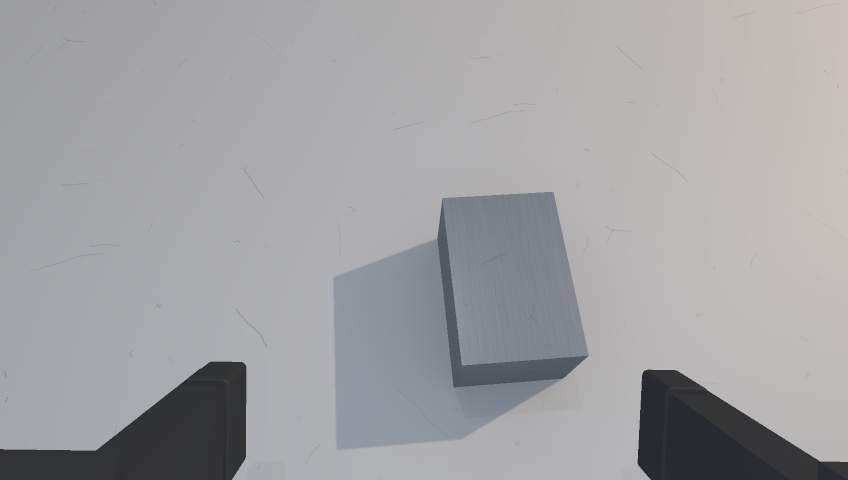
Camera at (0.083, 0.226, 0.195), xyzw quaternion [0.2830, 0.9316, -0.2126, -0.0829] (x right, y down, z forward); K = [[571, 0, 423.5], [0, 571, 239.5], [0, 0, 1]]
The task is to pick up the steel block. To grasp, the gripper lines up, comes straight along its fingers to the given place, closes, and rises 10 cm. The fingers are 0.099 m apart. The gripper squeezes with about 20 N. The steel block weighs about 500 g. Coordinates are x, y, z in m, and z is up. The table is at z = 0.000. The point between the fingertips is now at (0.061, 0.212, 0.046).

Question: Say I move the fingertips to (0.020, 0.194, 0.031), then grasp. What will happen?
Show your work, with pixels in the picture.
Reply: Open fingertips: (354, 293) and (676, 300)
Their height above the table: 0.031 m
Way in: clear.
The fingers overlap it by 0.005 m from their tips.
Width at the pads: 0.038 m
Once gripped, the pads press on it about 10° from head-on.
Weight: about 500 g
Center of mass: (503, 289)
The pads can hold that.
Answer: It's held firmly, and lifts cleanly.
